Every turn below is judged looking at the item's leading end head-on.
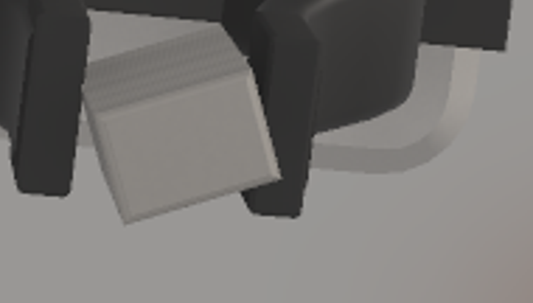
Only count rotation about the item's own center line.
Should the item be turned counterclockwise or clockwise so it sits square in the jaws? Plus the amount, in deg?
Clockwise, 22°

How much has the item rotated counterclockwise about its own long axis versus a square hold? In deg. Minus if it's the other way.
+22

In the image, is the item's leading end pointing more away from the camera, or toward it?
Toward
